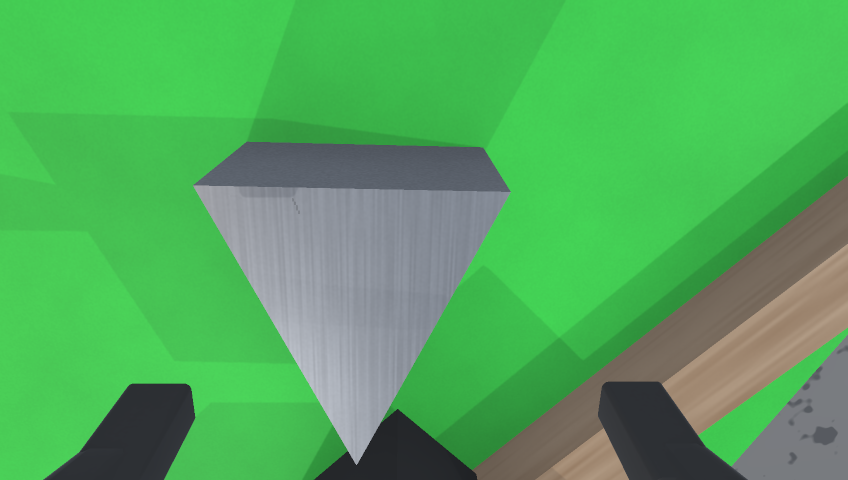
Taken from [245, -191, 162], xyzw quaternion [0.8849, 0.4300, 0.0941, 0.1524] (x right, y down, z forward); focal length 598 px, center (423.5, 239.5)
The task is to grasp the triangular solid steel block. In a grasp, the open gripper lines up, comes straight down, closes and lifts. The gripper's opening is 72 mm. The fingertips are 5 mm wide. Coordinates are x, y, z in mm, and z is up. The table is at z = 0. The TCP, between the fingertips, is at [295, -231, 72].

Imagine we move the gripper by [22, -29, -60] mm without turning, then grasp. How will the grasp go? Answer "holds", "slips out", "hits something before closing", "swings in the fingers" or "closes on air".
slips out
